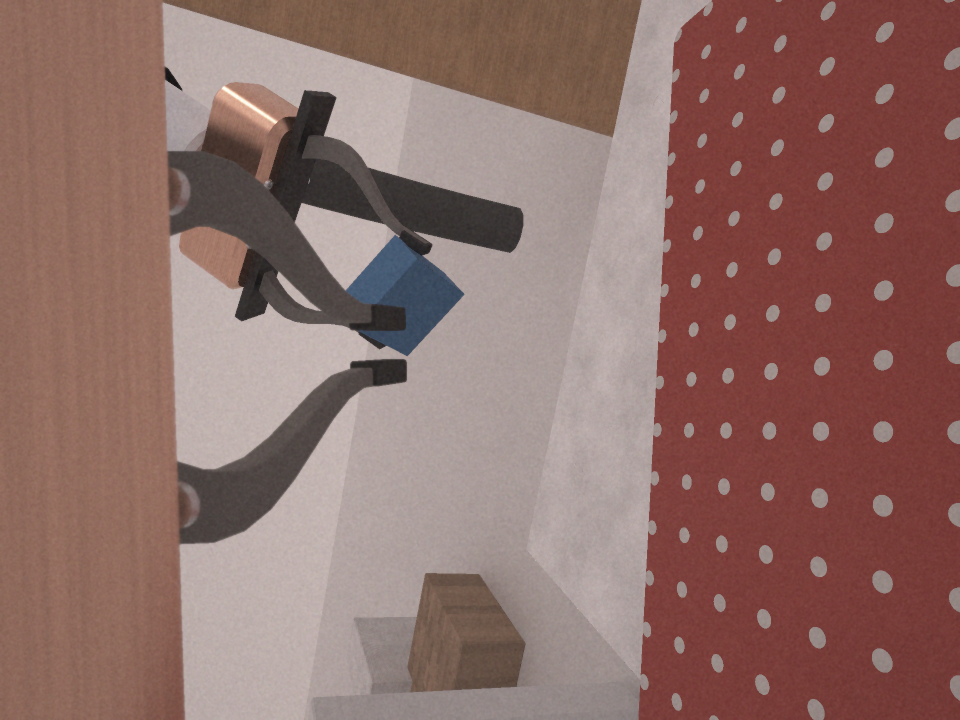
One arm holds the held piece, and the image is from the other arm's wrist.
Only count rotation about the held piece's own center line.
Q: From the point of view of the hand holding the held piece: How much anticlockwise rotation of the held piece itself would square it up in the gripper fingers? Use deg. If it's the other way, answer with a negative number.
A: -24
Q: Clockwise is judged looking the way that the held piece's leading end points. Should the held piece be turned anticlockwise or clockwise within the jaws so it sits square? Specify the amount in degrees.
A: 24° clockwise
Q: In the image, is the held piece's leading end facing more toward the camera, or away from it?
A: toward
